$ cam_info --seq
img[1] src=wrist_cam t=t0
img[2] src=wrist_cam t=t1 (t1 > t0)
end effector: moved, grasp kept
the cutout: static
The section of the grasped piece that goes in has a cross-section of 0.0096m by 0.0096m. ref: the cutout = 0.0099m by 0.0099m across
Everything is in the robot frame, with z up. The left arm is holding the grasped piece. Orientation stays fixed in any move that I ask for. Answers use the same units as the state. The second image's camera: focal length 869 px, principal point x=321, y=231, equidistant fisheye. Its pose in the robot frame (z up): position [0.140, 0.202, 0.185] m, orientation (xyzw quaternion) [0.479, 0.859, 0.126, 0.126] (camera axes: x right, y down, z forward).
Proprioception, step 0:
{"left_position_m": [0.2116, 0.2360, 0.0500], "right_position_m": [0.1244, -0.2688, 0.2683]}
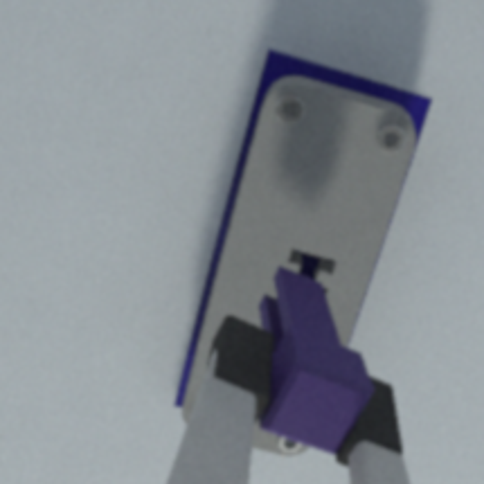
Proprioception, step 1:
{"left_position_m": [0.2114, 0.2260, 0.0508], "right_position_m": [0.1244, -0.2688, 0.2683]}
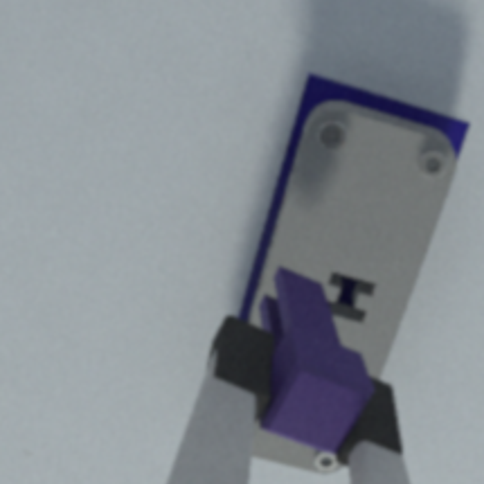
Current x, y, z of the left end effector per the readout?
[0.2114, 0.2260, 0.0508]
